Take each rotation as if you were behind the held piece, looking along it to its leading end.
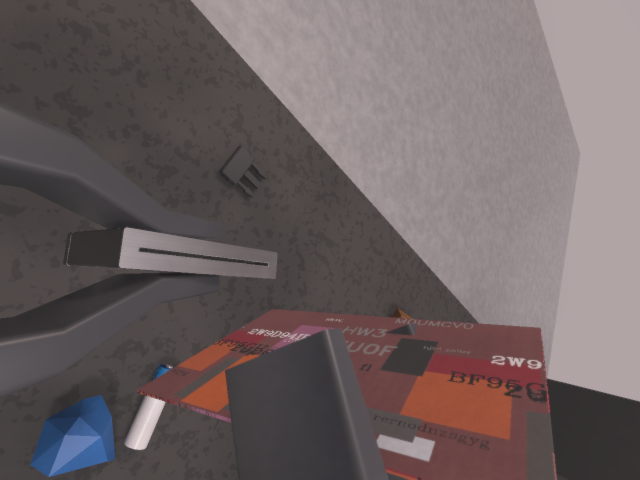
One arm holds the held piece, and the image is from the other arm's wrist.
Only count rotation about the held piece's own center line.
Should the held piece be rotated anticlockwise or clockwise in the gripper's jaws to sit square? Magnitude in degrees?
Clockwise, 22.0°
